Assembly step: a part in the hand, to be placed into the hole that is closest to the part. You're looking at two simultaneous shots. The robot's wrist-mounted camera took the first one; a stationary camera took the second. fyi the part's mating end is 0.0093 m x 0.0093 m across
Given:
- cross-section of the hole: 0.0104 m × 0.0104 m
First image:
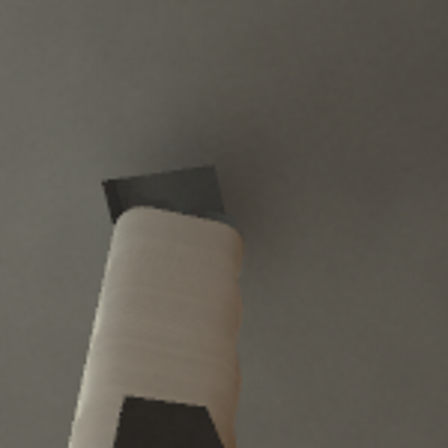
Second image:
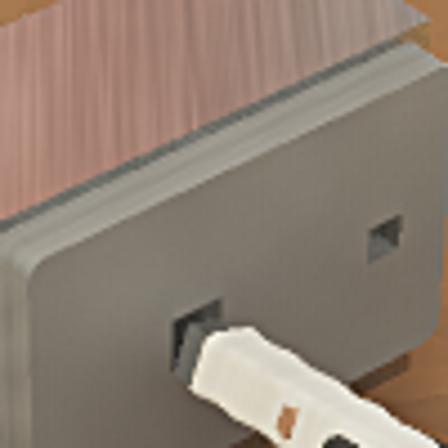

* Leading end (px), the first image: (173, 247)
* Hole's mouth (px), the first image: (169, 221)
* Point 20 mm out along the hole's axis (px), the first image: (154, 366)
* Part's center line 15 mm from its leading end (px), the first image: (162, 343)
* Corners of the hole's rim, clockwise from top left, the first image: (101, 180), (214, 164), (235, 260), (125, 274)
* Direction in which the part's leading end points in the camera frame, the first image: [0.10, -0.35, 0.93]
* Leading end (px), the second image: (198, 345)
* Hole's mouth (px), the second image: (197, 334)
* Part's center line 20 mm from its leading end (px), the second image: (288, 401)
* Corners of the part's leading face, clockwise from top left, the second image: (189, 323), (223, 318), (208, 367), (173, 372)
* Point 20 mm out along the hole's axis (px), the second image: (278, 393)
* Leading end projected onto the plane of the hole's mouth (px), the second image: (190, 339)
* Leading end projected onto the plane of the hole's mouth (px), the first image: (175, 234)
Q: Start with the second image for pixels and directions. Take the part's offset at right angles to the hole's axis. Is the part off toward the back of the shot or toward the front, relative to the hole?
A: Toward the front
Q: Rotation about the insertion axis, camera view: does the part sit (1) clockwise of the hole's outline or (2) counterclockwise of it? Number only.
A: 1
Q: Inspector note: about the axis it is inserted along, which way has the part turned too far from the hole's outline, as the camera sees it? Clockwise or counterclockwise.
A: clockwise
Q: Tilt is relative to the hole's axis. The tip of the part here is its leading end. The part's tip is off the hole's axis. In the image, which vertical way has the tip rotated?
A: Down
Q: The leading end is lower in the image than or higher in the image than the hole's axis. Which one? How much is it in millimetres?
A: 1.3 mm lower
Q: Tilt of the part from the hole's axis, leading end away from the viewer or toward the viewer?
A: Toward
